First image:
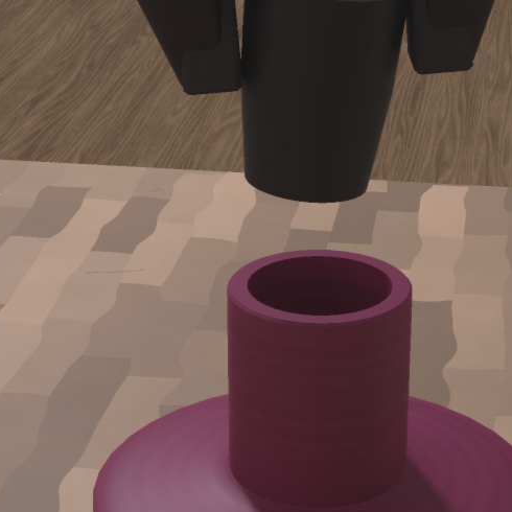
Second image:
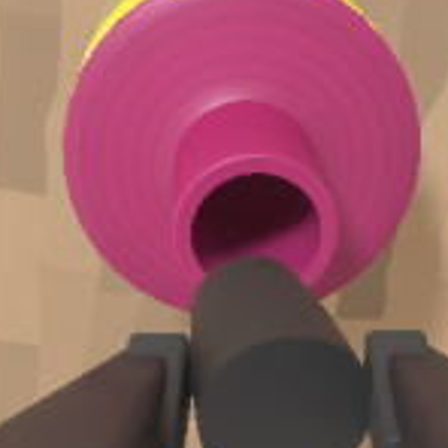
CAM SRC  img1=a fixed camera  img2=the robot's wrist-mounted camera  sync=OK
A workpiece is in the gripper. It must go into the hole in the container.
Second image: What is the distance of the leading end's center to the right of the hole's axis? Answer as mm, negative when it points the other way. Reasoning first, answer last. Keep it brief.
Leading end at [249, 308], hole at [256, 235]
Gap along the axis ≈ 17.1 mm
Pushed straight in, it lands at [242, 257]
Its miss has a component of 17.2 px to the left
Scale that way ≈ 6.37 px/mm
Offset = 17.2 / 6.37 = 2.7 mm
Answer: -2.7
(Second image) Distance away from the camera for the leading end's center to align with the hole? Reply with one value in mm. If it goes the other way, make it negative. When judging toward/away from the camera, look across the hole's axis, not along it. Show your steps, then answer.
The second image: leading end at [249, 308], hole at [256, 235]
The first image: leading end at [305, 180], hole at [319, 284]
Let g be the gap along the axis, d the offset away from the second image's camera, and s the offset to the right in the second image
s ≈ -2.7 mm
In the second image it looks 10.1 mm out along the axis: 0.41 g + 0.91 d + 0.02 s = 10.1
In the first image it looks 14.0 mm out along the axis: 0.91 g - 0.4 d + 0.07 s = 14.0
Solving: g = 17.1 mm, d = 3.4 mm
Answer: -3.4
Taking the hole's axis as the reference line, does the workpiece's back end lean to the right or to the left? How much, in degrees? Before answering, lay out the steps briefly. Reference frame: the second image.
Leading end at [249, 308]
20 mm back along its center line: [274, 382]
If it were straight, that would be at [259, 384]
The difference has a component of 15.6 px to the right
At about 8.02 px/mm, that's 15.6 / 8.02 = 1.9 mm
Its back end leans asin(1.9 / 20) = 5° that way, so its leading end points to the left
Answer: right, 5°
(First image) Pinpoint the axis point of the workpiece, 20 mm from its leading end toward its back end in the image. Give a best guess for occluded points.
[321, 36]
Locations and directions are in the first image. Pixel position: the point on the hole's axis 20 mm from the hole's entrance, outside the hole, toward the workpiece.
[321, 150]
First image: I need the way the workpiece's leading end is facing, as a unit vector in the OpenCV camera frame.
[-0.11, 0.91, 0.39]
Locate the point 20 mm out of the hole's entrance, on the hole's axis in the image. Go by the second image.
[266, 294]
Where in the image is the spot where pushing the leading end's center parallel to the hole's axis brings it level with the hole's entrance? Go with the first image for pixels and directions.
[305, 295]
